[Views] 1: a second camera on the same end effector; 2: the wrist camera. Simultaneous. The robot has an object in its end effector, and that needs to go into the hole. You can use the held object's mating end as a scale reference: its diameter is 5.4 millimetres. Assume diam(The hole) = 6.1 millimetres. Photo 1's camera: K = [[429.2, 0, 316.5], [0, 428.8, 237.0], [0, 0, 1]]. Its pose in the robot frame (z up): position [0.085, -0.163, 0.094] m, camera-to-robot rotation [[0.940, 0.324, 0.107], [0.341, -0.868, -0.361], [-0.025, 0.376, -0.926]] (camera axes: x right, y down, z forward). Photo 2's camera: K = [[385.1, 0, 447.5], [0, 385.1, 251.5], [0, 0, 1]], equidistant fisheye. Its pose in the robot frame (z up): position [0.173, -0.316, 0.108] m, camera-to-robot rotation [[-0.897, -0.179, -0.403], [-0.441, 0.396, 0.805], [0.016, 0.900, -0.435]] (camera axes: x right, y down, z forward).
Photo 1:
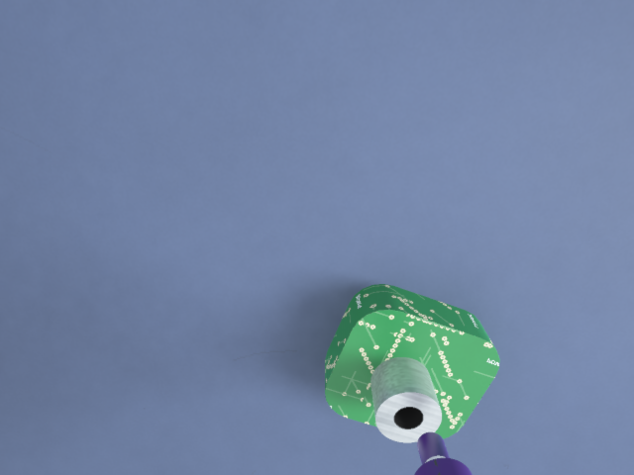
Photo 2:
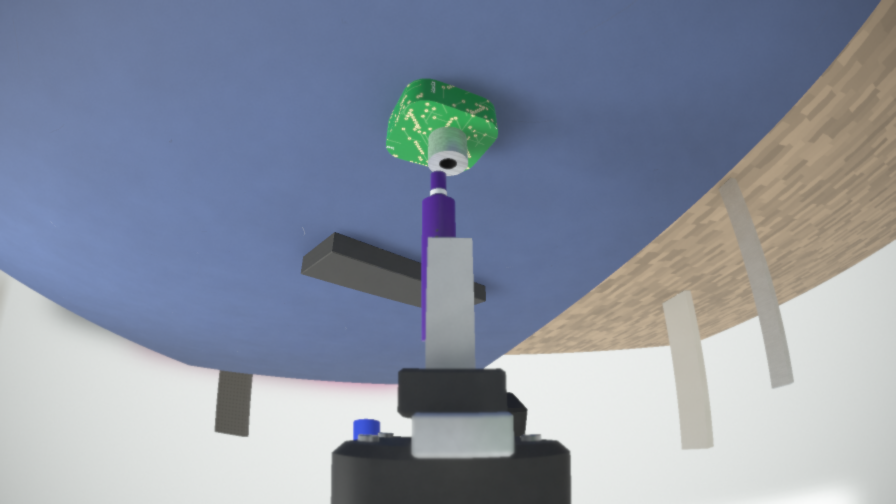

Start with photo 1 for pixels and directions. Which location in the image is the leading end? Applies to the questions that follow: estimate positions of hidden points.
(430, 442)
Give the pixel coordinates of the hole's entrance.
(408, 418)
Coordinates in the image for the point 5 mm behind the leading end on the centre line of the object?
(435, 461)
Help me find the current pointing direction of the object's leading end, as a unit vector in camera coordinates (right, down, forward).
[0.04, -0.23, 0.97]
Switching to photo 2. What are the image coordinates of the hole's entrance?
(448, 163)
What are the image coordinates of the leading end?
(438, 174)
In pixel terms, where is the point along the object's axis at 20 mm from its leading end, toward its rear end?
(438, 229)
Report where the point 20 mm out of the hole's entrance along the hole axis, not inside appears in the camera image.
(449, 212)
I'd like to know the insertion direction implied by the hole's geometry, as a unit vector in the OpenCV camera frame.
[-0.02, -0.90, 0.43]
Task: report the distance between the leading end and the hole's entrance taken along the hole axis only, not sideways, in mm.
5.5 mm
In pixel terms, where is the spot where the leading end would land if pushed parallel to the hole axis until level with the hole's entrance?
(438, 161)
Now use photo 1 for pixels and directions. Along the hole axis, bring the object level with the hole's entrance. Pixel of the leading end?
(424, 421)
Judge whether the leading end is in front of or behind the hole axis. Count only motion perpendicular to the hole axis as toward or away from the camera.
behind
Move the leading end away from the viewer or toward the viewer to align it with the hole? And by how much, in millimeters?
toward, 1.8 mm
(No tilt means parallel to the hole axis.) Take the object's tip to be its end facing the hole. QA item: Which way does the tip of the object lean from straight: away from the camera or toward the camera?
The tip leans 9° away from the camera.
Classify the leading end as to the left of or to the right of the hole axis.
right
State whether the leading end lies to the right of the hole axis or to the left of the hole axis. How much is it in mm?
right, 3.1 mm
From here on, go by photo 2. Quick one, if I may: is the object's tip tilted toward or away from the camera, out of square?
Toward
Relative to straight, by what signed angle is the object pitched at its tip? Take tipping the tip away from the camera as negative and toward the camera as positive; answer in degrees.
+9°
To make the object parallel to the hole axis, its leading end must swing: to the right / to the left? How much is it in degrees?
0°
